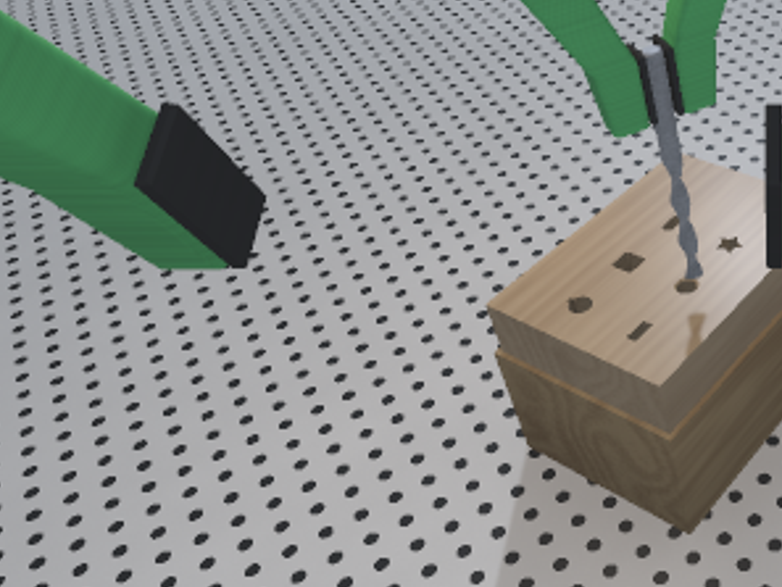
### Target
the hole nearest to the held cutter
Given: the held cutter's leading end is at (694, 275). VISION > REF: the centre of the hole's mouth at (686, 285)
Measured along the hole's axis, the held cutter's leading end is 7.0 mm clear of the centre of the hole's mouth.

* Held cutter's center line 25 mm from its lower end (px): (680, 201)
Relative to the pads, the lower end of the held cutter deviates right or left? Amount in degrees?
0°
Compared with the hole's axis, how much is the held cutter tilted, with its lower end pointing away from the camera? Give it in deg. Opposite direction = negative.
0
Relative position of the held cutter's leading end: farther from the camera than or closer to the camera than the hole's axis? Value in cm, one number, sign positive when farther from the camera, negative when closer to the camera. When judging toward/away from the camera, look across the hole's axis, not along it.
-0.5
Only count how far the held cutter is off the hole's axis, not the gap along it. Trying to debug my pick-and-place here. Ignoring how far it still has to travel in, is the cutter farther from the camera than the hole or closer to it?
Closer
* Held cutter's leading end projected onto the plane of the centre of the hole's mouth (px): (697, 295)
